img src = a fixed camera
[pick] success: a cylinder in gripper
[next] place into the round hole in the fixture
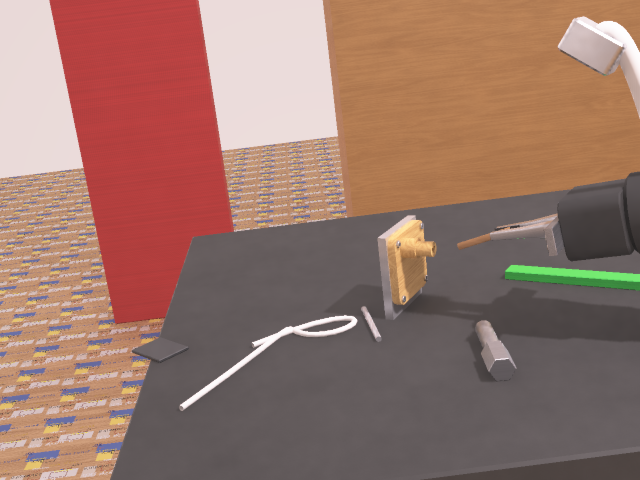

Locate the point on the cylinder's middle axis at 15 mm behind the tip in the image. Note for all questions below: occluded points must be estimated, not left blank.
(476, 240)
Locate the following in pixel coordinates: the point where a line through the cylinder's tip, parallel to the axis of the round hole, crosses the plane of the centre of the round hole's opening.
(433, 245)
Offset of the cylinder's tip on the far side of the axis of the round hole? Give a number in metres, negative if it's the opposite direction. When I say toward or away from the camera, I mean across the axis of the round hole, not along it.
-0.001
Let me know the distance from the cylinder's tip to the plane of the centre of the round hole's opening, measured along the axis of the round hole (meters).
0.021 m
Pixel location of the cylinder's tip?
(458, 246)
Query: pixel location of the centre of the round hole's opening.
(433, 249)
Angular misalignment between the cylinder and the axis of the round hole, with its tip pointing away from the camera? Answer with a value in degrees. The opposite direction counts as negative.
-6
